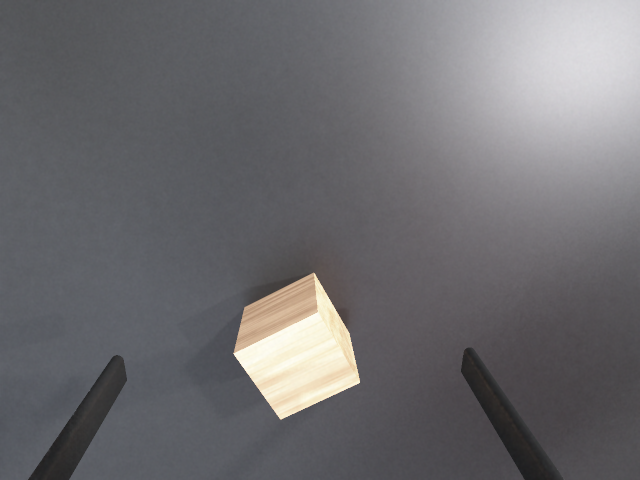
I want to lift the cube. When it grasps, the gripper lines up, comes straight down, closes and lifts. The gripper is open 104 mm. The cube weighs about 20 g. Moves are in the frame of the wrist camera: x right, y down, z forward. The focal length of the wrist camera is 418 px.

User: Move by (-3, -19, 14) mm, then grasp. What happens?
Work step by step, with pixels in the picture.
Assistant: Open fingertips: (135, 297) and (438, 293)
Their height above the table: 24 mm
Way in: clear.
The fingers overlap it by 8 mm from their tips.
They meet a corner or a slope.
That's too steep for friction to hold.
Answer: It slips out as the fingers close.

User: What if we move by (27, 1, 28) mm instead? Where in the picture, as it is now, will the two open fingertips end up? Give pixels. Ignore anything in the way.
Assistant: (235, 346) and (507, 340)
